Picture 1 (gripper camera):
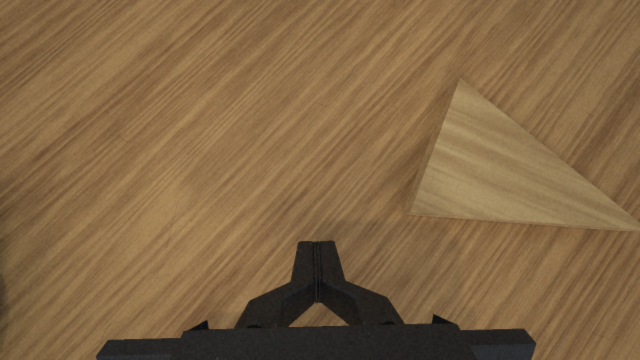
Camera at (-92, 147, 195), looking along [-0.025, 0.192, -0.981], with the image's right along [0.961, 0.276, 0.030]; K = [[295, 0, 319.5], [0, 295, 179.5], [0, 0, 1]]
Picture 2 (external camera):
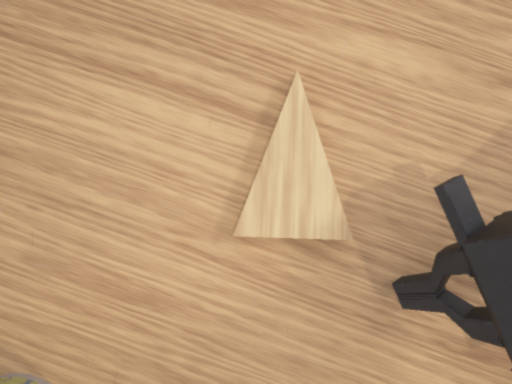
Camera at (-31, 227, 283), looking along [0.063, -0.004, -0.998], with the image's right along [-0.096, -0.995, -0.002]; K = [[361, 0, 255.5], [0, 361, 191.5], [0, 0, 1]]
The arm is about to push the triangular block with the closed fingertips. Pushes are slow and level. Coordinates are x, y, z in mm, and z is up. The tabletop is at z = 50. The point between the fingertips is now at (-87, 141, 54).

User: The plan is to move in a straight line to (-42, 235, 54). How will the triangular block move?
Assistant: It slides, and turns clockwise by about 10° (seen from above).
